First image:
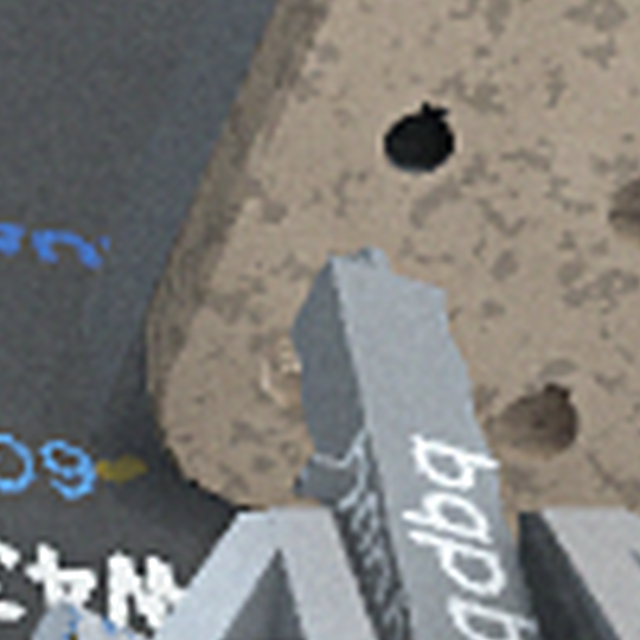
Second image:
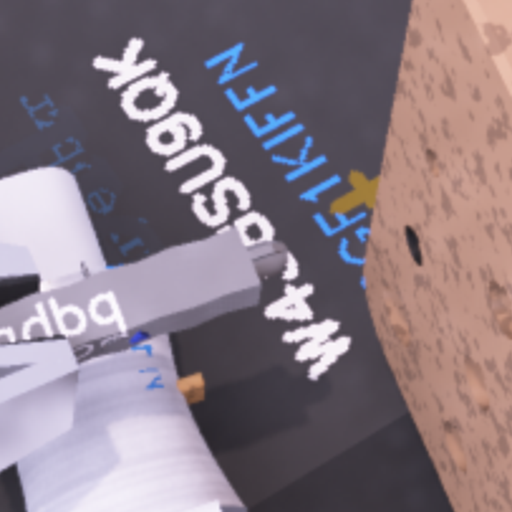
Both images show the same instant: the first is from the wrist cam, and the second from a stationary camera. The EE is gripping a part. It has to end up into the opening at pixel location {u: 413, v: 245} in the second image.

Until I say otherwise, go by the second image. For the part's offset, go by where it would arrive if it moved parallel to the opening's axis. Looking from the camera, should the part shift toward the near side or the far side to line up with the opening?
Near side
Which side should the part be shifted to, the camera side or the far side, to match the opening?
The camera side, 5.3 mm.
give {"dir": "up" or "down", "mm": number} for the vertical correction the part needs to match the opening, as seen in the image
{"dir": "down", "mm": 4.5}
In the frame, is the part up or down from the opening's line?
It's up from the line in the frame.
